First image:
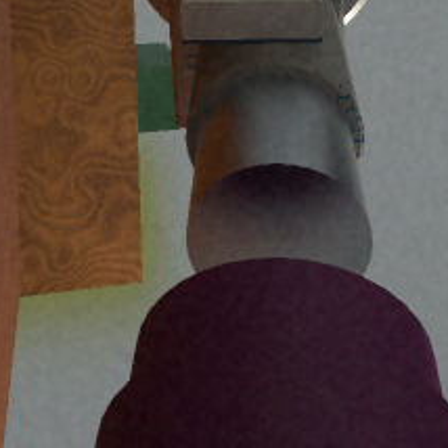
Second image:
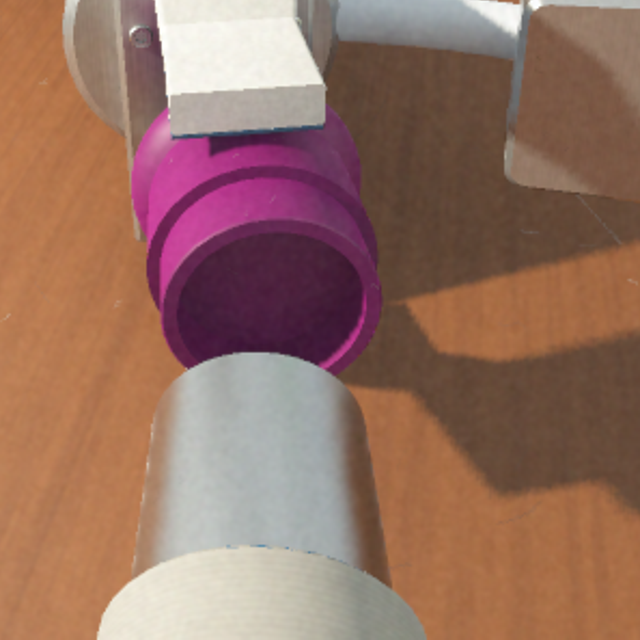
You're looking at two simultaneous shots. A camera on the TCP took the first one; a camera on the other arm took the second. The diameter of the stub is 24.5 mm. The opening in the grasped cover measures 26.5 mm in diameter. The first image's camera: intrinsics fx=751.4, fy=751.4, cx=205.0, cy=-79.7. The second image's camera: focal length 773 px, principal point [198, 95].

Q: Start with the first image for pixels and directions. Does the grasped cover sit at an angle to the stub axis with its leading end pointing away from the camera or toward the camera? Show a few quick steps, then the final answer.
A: If it were straight, the grasped cover would be seen about 48° from end-on
It's seen about 54° from end-on
Its tail end leans 54 - 48 = 6° away from the camera, so its leading end points toward the camera
=> toward

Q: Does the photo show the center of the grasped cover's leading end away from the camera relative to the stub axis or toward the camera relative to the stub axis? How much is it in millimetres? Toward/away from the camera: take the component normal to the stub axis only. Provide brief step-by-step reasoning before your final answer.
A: The first image: leading end at [282, 364], stub at [278, 243]
The second image: leading end at [271, 312], stub at [258, 433]
Let g be the gap along the axis, d the offset away from the first image's camera, and s the offset to the right in the first image
s ≈ 0.0 mm
In the first image it looks 11.7 mm out along the axis: 0.65 g + 0.76 d = 11.7
In the second image it looks 2.1 mm across the axis (right is positive): -1.0 d + 0.01 s = 2.1
Solving: g = 20.5 mm, d = -2.1 mm
=> toward, 2.1 mm

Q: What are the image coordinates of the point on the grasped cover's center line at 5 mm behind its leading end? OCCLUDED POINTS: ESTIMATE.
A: [283, 412]

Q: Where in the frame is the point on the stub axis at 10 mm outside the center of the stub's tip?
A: [280, 302]

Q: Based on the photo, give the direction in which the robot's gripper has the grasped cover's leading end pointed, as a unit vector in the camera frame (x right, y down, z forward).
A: [0.09, -0.40, 0.91]

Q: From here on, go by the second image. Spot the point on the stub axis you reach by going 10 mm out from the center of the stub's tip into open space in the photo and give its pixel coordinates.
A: [257, 368]

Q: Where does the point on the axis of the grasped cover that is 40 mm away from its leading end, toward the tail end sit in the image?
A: [243, 171]

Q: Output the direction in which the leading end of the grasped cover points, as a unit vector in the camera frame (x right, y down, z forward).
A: [0.05, 0.40, -0.92]

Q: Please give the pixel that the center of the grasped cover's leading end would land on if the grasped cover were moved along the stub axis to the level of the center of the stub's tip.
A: [276, 434]

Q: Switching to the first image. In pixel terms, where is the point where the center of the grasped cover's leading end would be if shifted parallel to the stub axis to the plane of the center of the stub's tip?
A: [277, 230]

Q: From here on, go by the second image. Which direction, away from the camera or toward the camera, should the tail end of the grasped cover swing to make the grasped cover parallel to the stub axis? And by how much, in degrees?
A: toward, 1°
